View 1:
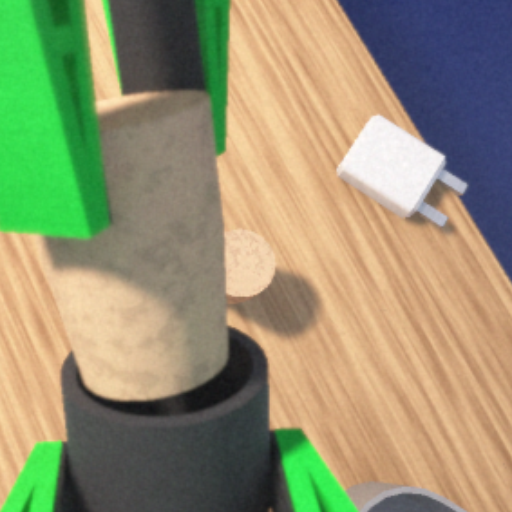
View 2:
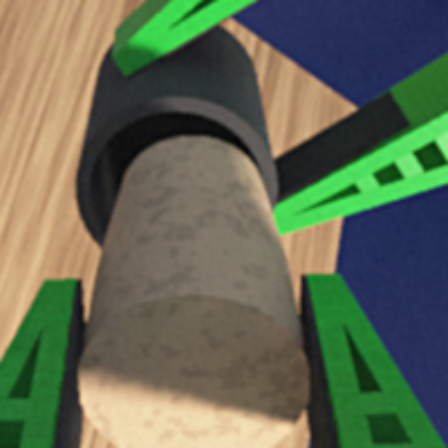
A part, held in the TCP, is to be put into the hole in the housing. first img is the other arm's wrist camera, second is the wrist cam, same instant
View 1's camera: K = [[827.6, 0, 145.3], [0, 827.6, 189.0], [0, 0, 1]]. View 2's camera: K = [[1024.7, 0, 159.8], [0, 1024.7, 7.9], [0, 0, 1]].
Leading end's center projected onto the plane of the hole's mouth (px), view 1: [155, 373]
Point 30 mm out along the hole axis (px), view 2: [175, 285]
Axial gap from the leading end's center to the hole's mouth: 2 mm
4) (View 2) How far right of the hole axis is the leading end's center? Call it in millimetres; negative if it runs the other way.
3
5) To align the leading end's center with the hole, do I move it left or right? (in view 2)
Left
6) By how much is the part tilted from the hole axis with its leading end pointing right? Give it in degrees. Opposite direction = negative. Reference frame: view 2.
0
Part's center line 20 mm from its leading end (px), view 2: [192, 271]
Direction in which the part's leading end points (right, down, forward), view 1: [0.17, 0.95, 0.24]
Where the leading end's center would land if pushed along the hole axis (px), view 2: [192, 190]
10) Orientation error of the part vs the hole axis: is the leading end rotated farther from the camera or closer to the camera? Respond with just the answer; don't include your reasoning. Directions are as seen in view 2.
Closer
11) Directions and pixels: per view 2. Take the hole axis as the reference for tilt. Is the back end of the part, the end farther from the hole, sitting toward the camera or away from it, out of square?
Away from it
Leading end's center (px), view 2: [192, 196]
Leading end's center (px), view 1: [155, 362]
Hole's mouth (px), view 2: [175, 191]
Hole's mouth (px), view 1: [163, 365]
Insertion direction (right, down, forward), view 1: [0.06, 0.94, 0.33]
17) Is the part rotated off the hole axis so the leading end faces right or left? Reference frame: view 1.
Right
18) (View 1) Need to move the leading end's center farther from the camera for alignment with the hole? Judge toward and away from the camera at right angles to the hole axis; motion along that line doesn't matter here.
Yes
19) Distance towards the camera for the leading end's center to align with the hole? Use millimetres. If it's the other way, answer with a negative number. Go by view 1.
-3
